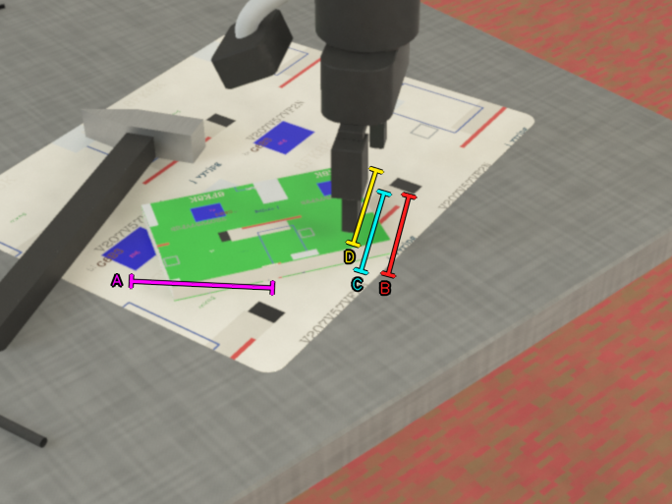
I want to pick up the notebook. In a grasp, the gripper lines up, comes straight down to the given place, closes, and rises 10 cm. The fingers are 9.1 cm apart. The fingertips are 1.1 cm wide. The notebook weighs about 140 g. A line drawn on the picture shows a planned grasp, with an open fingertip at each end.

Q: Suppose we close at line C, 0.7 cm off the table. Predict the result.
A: It slips out as the fingers close.
